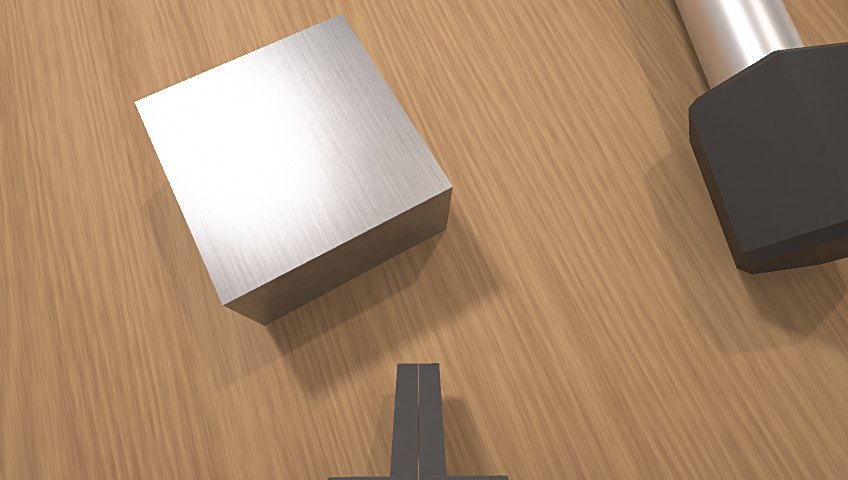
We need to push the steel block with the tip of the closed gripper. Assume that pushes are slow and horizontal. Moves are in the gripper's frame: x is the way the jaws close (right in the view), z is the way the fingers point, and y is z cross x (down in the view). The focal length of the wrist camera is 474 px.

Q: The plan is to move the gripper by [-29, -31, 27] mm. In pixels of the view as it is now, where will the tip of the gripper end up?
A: [315, 238]

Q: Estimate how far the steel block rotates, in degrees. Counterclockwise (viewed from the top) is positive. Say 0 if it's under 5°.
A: -11
